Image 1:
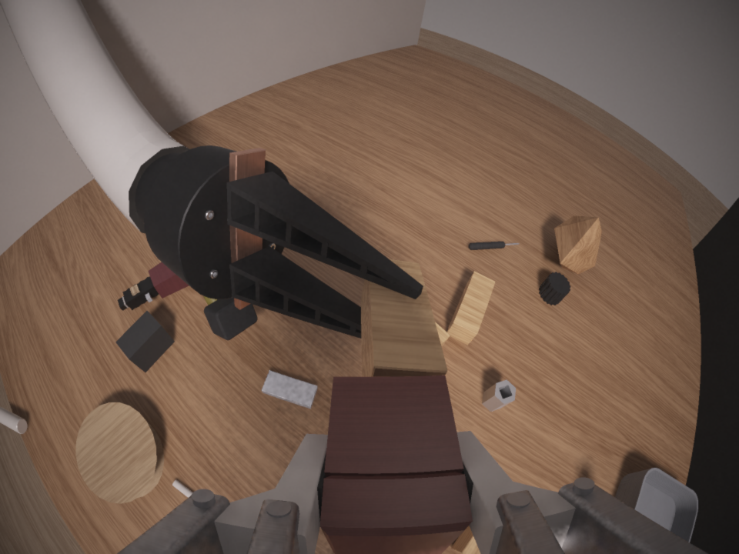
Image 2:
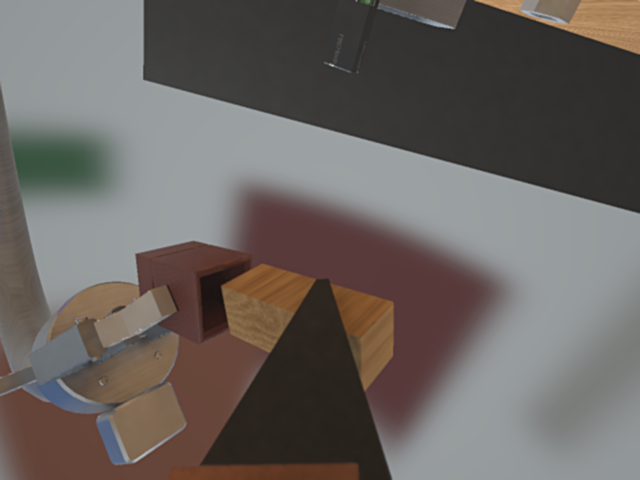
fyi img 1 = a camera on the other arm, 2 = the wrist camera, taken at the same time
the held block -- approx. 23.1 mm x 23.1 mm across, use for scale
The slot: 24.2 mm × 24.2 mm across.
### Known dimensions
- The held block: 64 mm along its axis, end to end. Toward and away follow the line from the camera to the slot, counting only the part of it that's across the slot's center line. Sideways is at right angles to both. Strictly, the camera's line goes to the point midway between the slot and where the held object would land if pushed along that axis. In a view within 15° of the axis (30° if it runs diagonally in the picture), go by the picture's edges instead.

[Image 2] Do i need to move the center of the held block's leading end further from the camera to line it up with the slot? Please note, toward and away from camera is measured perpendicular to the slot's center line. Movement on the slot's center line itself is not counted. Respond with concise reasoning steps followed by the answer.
Image 2: tip at [245, 297], slot at [227, 297]
Image 1: tip at [403, 392], slot at [387, 407]
Let g be the gap along the axis, d the offset away from image 2's camera, and s the offset downward in image 2
s ≈ -2.4 mm
In image 2 it looks 7.3 mm out along the axis: 0.71 g + 0.71 d + 0.01 s = 7.3
In image 1 it looks 5.2 mm across the axis (right is positive): 0.88 d - 0.47 s = 5.2
Solving: g = 5.7 mm, d = 4.6 mm
=> No
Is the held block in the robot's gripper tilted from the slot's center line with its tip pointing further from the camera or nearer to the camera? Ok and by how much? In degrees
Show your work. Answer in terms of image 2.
Tip at [245, 297]
50 mm back along its center line: [342, 334]
If it were straight, that would be at [344, 330]
The difference has a component of 0.8 px nearer to the camera
At about 1.28 px/mm, that's 0.8 / 1.28 = 0.6 mm
Its back end leans asin(0.6 / 50) = 1° that way, so its tip points further from the camera
=> 1 degree further
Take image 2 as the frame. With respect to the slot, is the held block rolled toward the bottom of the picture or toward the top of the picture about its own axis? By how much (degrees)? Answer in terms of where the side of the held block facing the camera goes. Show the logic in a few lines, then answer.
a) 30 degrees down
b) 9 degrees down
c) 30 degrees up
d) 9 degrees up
Across its tip, its midline runs from [242, 274] to [249, 319]
Matched to the slot, that would run from [245, 273] to [246, 320]
So it's rolled about 9° toward the bottom of the picture
=> b
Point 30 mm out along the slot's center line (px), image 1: [384, 342]
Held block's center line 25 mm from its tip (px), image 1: [396, 339]
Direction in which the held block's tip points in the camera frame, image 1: [0.03, 0.55, -0.83]
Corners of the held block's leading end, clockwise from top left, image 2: [221, 286], [260, 264], [266, 307], [230, 332]
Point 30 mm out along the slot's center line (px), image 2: [280, 315]
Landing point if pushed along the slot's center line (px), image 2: [236, 294]
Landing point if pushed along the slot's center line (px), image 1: [404, 406]
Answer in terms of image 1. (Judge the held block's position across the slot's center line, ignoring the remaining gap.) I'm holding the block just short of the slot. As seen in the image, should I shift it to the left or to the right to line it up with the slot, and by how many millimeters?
To the left, 5.2 mm
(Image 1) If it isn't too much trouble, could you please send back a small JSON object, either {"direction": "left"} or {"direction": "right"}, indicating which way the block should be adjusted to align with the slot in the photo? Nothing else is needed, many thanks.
{"direction": "left"}
